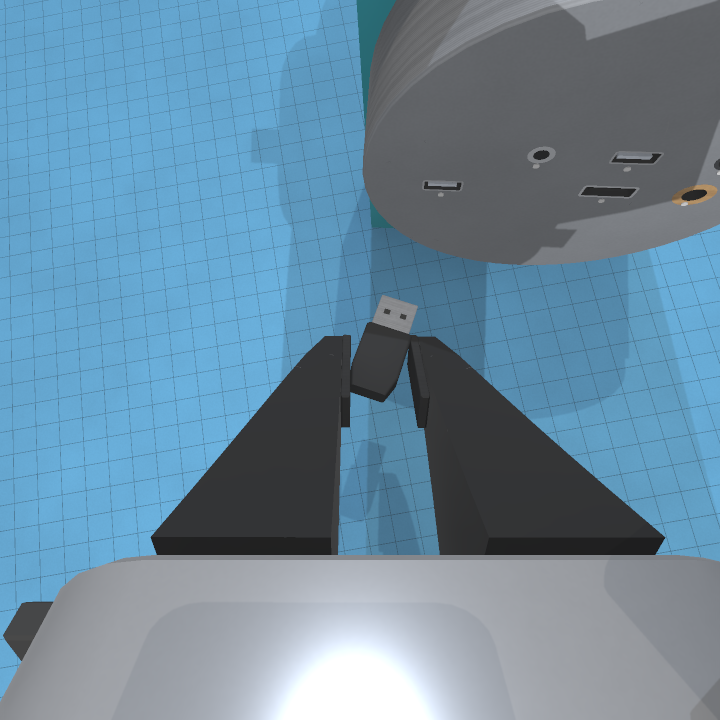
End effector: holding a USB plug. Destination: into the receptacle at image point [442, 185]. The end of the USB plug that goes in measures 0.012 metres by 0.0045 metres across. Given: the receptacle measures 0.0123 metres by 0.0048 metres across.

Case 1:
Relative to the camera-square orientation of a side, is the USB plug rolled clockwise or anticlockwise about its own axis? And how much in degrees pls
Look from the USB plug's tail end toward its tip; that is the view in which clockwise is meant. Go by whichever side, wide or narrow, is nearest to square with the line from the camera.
3° anticlockwise
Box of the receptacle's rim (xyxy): [423, 181, 461, 190]
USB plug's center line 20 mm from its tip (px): [380, 355]
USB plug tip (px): [399, 303]
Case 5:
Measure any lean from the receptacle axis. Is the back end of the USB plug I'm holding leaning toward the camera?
Yes.
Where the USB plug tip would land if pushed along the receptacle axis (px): [406, 183]
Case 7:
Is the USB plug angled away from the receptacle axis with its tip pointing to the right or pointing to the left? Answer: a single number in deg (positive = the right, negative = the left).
13
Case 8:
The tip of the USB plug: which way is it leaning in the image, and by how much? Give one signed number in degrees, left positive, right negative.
-13°
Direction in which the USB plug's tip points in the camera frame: [0.31, -0.84, 0.44]
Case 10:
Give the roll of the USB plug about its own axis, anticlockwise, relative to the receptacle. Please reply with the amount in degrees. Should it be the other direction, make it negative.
-4
